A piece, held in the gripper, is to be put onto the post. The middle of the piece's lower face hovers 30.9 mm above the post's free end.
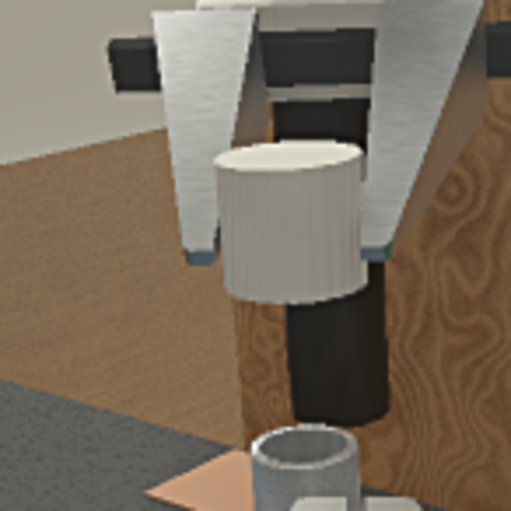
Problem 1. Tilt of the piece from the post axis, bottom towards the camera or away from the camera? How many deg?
0°

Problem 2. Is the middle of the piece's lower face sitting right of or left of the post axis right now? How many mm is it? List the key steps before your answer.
Bottom at (296,282), post at (303,445)
Gap along the axis ≈ 30.9 mm
Pushed straight on, it lands at (306,427)
Its miss has a component of 3.7 px right
Scale that way ≈ 4.94 px/mm
Offset = 3.7 / 4.94 = 0.7 mm
=> right, 0.7 mm

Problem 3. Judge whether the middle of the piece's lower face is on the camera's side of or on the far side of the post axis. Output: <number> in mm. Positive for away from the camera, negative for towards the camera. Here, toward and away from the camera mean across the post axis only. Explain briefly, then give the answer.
Bottom at (296,282), post at (303,445)
Gap along the axis ≈ 30.9 mm
Pushed straight on, it lands at (306,427)
Its miss has a component of 17.3 px away from the camera
Scale that way ≈ 1.88 px/mm
Offset = 17.3 / 1.88 = 9.2 mm
=> 9.2

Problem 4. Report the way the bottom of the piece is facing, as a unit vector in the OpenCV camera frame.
[0.05, 0.93, 0.36]

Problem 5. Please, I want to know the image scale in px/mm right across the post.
5.0
